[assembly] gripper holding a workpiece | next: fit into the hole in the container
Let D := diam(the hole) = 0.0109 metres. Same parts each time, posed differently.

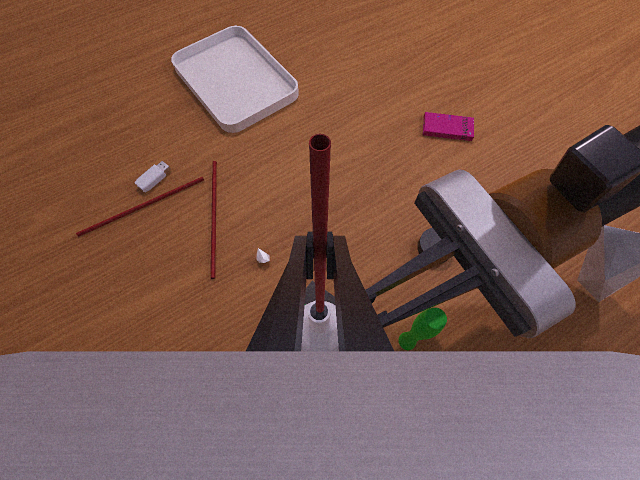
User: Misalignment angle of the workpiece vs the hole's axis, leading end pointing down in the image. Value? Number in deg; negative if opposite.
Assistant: 0

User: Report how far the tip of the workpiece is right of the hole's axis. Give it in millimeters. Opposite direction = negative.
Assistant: +1

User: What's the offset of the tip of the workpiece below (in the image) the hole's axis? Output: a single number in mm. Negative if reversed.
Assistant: 0

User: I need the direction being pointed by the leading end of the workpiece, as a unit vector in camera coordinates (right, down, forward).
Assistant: [0.00, 0.42, 0.91]

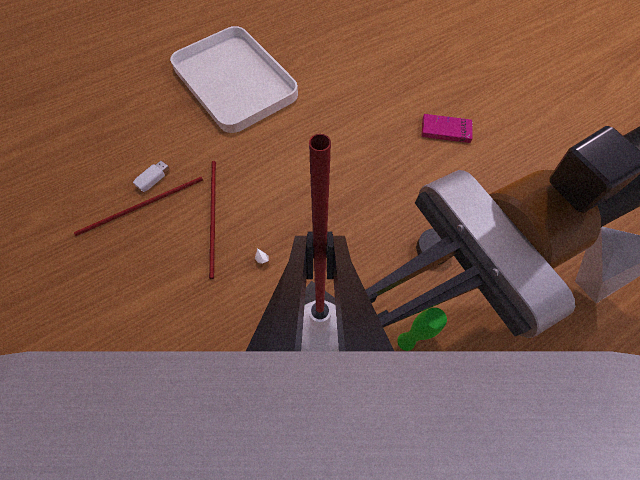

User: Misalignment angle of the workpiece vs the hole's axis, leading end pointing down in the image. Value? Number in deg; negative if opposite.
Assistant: 0

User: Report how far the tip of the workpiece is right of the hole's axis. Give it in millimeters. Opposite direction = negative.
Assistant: 0

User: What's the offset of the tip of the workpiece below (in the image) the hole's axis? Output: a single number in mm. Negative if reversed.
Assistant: 0

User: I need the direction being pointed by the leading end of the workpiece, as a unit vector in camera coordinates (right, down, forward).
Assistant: [0.00, 0.42, 0.91]

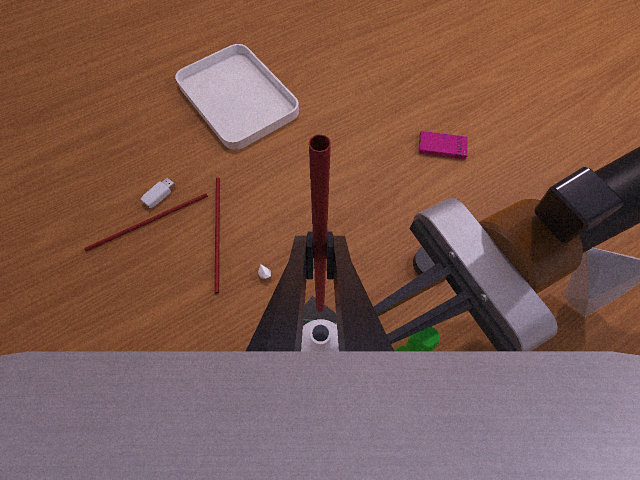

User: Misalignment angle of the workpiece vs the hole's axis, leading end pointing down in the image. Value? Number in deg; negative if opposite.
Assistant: 0

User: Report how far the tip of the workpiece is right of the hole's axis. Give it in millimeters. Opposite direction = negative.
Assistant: 0

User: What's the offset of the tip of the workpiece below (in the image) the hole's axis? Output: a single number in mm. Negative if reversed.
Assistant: -10

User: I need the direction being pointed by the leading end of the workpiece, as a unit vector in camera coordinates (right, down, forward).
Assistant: [0.00, 0.42, 0.91]

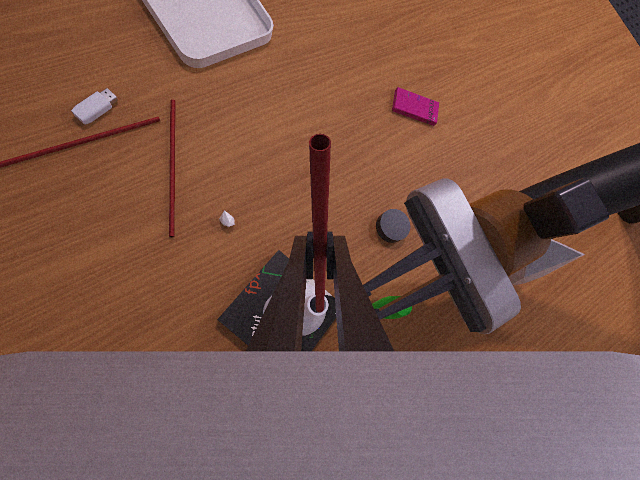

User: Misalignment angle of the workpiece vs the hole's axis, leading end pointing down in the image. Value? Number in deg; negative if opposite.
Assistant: +11

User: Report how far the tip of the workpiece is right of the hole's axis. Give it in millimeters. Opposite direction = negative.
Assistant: -4

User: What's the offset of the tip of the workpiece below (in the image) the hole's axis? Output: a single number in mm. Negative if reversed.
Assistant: +3

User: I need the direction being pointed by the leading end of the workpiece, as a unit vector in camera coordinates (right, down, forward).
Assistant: [0.00, 0.42, 0.91]

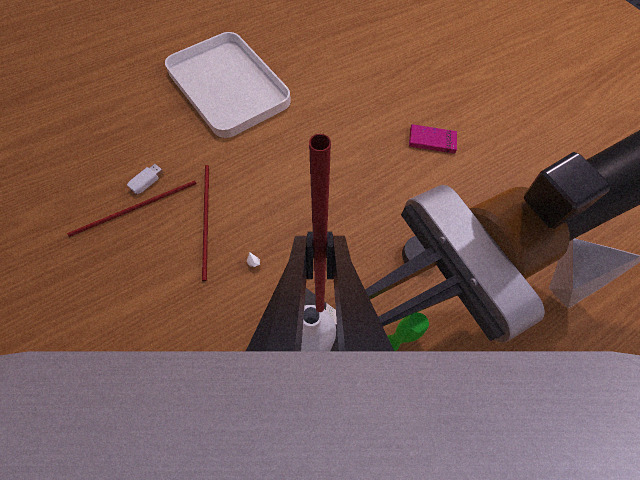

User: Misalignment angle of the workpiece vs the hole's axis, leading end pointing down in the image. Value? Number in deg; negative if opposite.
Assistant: 0

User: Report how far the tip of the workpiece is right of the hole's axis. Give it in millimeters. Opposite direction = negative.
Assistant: +5

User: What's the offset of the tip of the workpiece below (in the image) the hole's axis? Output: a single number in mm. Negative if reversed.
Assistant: +1

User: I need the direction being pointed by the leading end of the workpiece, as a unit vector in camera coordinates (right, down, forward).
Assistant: [0.00, 0.42, 0.91]

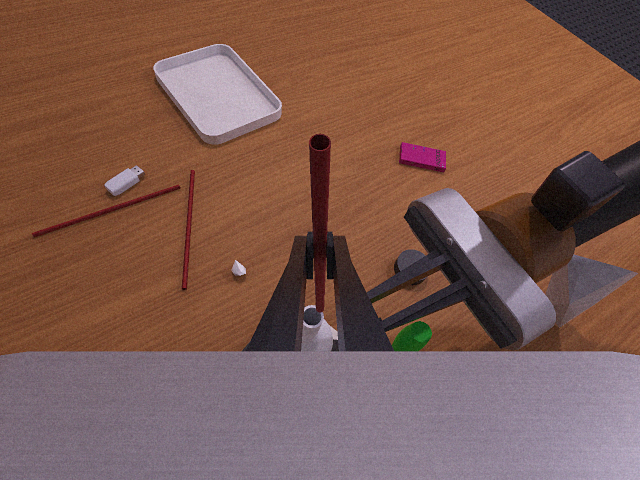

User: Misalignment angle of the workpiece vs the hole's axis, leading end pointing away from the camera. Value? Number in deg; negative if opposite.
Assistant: +7

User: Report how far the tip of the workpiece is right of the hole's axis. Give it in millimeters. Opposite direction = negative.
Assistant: +3

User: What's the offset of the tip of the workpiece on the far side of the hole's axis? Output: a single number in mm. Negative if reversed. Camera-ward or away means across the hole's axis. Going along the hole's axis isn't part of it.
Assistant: +6

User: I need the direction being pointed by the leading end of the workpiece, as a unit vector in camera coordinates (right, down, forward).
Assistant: [0.00, 0.42, 0.91]

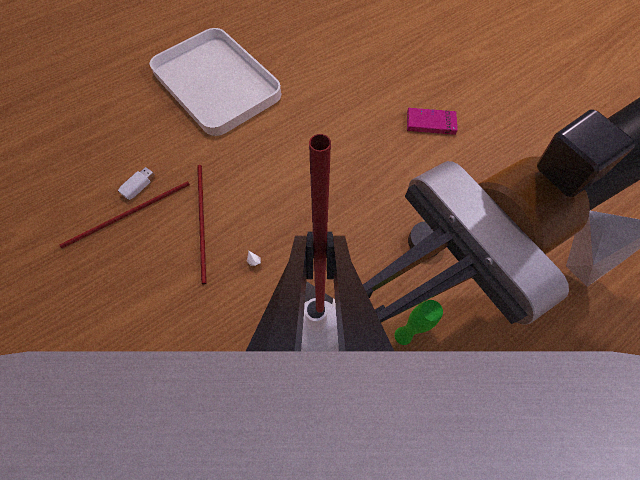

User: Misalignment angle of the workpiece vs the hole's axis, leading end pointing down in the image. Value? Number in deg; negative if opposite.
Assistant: 0

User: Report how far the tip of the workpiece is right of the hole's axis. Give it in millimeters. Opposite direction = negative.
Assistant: +2

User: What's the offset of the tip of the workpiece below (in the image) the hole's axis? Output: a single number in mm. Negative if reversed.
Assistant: 0

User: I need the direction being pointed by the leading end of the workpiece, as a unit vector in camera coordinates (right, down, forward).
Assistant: [0.00, 0.42, 0.91]

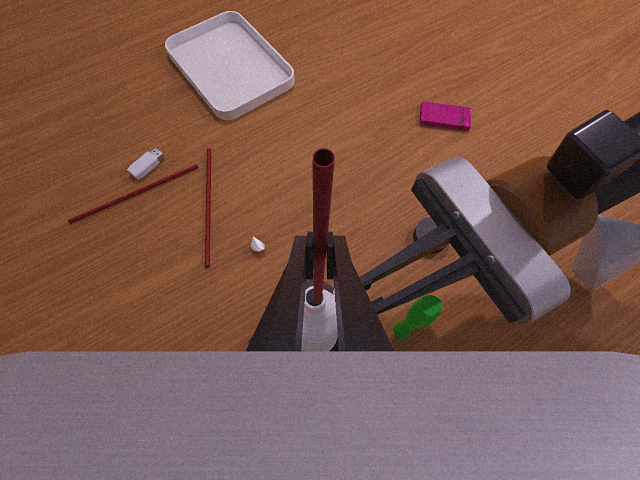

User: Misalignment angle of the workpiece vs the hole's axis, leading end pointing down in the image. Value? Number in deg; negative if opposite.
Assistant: -2

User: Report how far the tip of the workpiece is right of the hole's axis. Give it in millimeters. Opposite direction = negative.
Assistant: +2

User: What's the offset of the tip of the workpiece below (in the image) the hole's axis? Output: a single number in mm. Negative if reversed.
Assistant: +1

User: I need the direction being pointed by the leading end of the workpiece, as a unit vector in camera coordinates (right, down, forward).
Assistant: [-0.01, 0.36, 0.93]
